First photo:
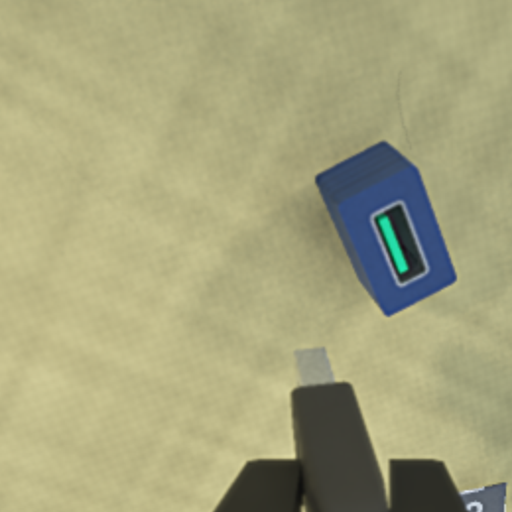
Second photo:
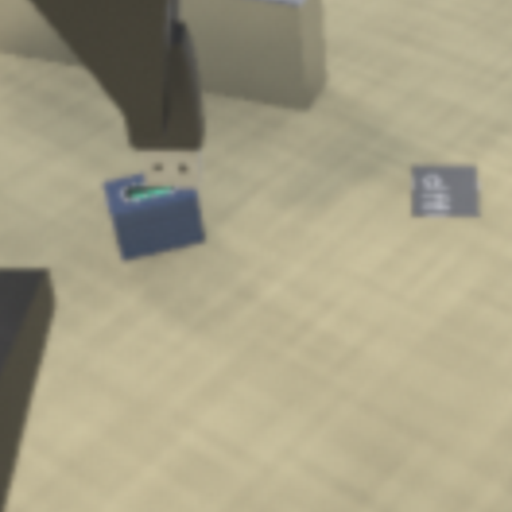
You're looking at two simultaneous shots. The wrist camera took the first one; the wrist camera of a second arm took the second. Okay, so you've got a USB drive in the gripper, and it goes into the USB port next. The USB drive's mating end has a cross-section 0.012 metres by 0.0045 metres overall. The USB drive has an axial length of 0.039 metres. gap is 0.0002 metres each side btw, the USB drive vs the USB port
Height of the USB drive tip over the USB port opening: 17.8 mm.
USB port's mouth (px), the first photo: (400, 244)
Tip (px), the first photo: (311, 384)
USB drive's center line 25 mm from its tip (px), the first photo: (339, 488)
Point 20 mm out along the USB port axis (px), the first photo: (445, 294)
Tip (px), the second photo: (175, 180)
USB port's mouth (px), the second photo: (150, 188)
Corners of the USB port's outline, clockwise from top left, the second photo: (122, 188), (173, 177), (177, 189), (125, 200)
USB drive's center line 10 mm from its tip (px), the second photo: (169, 145)
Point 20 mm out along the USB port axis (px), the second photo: (135, 119)
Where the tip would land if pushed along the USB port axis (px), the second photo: (186, 242)
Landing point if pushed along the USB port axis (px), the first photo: (285, 332)
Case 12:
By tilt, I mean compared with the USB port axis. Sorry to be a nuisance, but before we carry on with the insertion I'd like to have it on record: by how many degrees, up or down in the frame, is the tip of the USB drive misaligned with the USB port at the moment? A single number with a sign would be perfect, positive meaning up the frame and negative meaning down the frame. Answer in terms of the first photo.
+2°
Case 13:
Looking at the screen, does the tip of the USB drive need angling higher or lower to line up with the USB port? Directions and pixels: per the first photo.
Lower
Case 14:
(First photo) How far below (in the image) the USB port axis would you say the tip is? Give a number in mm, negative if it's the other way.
12.2
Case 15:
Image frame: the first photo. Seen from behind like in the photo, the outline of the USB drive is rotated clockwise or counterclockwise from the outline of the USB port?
clockwise
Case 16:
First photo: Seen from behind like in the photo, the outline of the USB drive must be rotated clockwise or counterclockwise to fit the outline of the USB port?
counterclockwise
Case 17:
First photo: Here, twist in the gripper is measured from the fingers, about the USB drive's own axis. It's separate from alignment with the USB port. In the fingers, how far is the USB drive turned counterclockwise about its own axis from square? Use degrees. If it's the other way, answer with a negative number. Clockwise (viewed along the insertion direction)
0
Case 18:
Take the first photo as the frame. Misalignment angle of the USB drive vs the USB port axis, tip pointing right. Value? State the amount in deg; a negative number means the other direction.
6
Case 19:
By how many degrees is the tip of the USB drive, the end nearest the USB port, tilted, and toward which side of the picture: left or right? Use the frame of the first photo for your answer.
6° to the right
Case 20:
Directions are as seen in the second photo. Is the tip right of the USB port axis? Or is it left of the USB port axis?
Right
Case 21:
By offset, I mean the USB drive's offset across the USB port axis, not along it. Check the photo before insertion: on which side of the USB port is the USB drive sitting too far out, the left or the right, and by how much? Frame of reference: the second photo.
The right, 5.9 mm
